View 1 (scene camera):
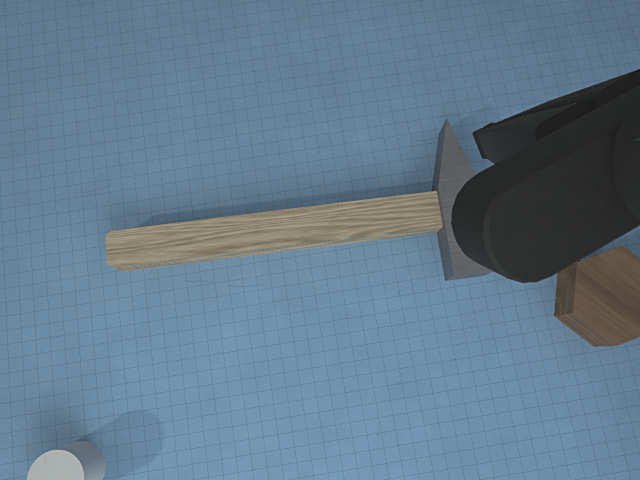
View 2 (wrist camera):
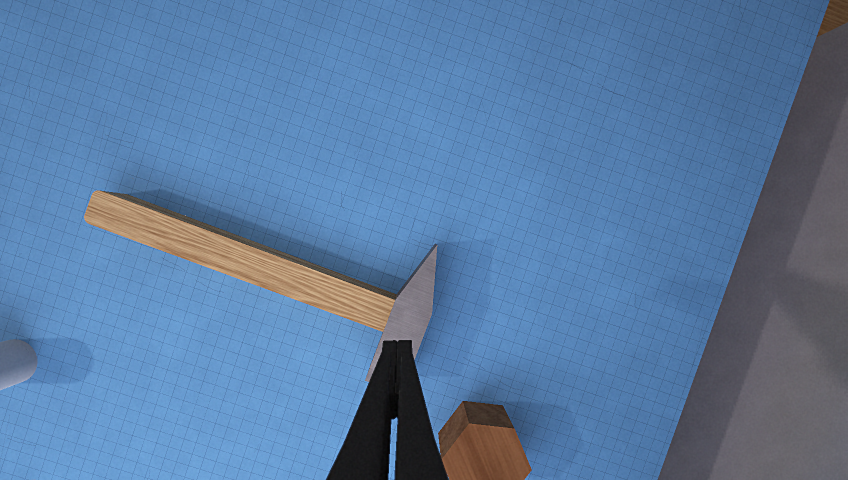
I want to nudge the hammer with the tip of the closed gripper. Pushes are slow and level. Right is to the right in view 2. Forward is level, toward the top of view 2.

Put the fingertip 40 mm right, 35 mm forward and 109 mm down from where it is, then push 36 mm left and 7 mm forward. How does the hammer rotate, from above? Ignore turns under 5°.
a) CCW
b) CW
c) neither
a
